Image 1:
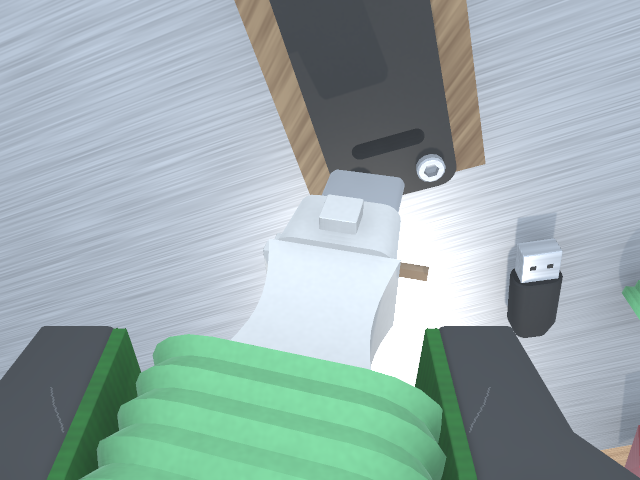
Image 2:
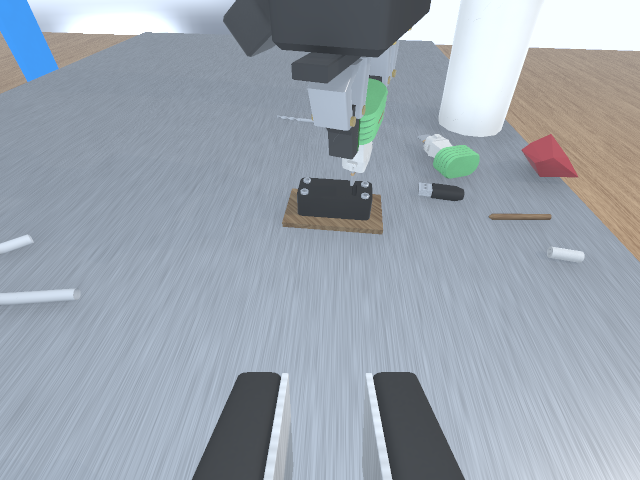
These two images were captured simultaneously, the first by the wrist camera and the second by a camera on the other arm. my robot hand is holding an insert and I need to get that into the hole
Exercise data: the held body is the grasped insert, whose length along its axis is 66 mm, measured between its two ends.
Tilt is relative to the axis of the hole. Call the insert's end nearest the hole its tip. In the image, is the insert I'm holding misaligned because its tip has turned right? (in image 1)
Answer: Yes

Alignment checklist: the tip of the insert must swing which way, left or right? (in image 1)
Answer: left

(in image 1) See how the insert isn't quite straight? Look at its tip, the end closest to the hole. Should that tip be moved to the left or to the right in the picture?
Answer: Left

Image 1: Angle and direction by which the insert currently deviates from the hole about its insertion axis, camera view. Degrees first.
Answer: 16° clockwise

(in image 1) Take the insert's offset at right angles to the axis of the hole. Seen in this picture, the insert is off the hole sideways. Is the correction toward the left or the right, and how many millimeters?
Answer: Toward the right, 5 mm

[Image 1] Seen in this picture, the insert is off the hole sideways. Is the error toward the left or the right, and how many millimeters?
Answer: Toward the left, 5 mm

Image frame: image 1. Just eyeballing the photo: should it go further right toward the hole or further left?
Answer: It should go further right.

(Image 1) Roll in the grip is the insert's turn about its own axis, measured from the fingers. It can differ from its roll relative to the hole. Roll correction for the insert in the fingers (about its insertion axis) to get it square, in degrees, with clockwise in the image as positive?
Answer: 2°

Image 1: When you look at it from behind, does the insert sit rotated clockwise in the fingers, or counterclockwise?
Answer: counterclockwise
